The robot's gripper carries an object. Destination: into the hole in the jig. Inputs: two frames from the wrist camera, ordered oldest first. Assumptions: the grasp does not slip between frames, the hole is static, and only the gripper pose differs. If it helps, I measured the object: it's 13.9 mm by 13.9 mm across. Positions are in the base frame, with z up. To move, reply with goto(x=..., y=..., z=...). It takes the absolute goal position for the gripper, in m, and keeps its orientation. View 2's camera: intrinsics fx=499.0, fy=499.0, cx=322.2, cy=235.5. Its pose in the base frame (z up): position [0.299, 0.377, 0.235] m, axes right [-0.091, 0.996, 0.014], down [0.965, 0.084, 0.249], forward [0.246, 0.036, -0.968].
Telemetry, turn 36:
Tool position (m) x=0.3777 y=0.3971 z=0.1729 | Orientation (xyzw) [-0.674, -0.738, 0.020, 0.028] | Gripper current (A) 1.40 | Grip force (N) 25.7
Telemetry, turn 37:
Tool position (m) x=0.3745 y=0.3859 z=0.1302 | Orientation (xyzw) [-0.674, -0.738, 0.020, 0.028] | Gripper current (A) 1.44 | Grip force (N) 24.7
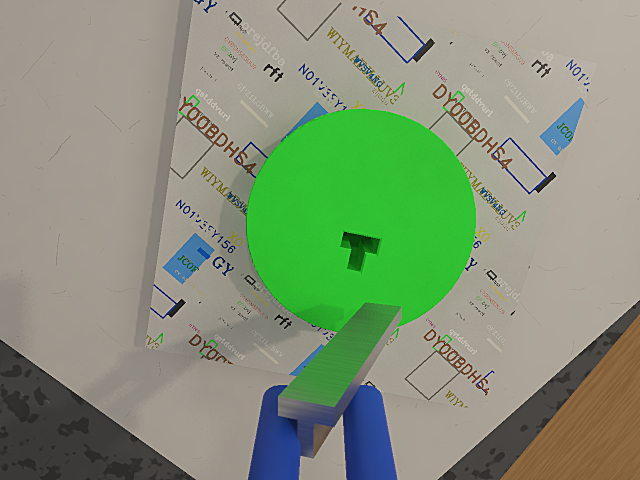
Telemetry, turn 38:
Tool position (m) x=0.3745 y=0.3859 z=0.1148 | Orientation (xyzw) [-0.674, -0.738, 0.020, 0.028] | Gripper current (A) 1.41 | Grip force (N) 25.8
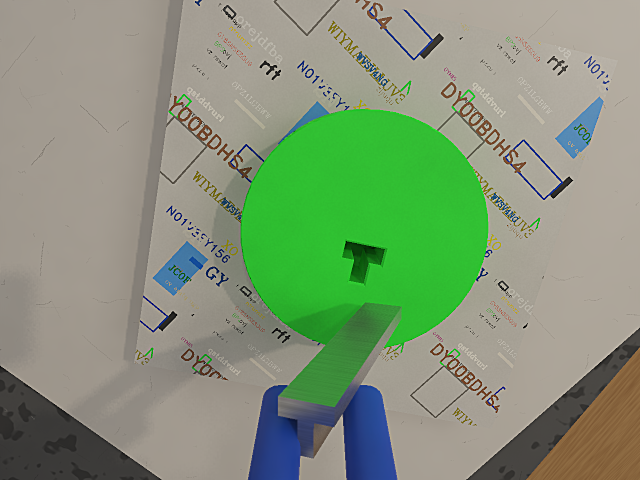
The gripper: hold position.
goto(x=0.3745, y=0.3859, z=0.1148)

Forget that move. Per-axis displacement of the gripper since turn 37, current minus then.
x=0.0000 y=0.0000 z=-0.0154
